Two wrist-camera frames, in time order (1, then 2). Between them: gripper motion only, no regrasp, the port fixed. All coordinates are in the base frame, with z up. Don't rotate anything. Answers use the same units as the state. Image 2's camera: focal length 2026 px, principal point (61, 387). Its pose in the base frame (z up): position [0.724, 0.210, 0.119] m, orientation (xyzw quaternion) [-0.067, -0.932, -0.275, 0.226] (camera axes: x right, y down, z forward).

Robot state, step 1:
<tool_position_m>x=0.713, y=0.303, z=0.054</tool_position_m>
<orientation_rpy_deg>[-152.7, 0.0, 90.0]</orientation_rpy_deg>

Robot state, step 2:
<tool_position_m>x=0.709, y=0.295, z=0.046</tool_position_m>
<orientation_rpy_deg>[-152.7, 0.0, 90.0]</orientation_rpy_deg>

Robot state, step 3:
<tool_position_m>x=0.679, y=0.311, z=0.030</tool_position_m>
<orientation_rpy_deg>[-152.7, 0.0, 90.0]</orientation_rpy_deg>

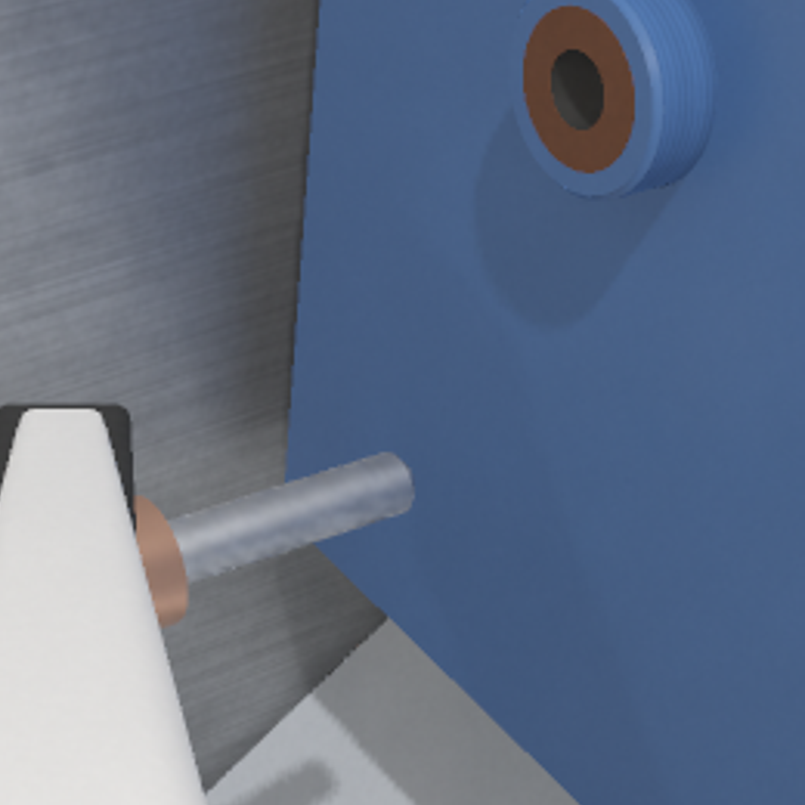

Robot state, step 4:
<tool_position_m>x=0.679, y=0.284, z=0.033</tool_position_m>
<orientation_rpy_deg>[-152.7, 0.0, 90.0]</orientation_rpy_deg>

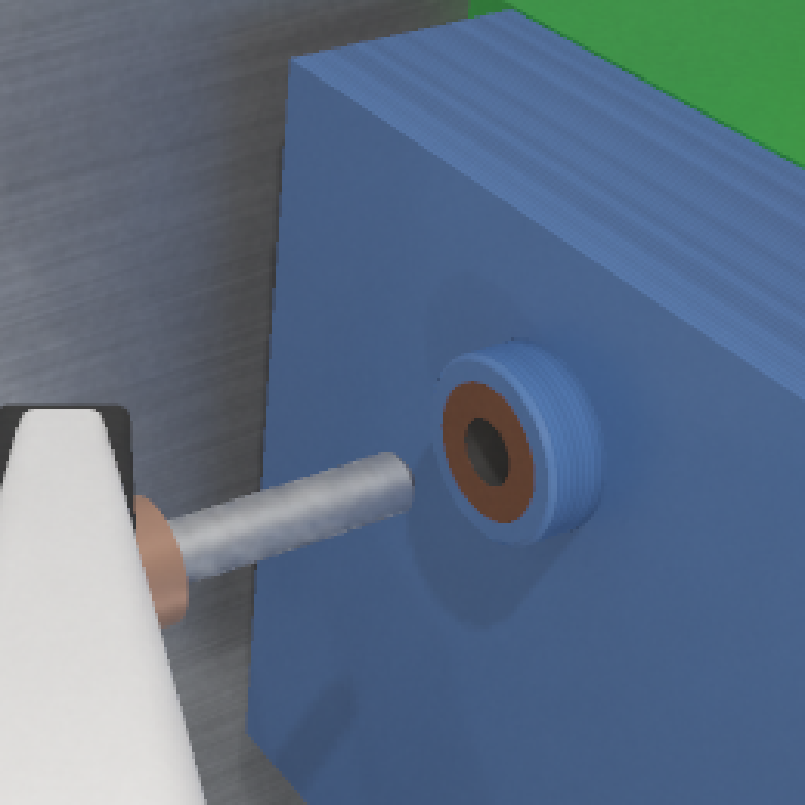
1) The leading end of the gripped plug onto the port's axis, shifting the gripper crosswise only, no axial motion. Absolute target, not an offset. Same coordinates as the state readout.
x=0.679, y=0.284, z=0.033

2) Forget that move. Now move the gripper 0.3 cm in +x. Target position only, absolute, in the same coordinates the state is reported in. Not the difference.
x=0.682, y=0.284, z=0.033

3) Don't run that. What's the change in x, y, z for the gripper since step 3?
x=0.000, y=-0.027, z=0.003

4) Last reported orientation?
[-152.7, 0.0, 90.0]
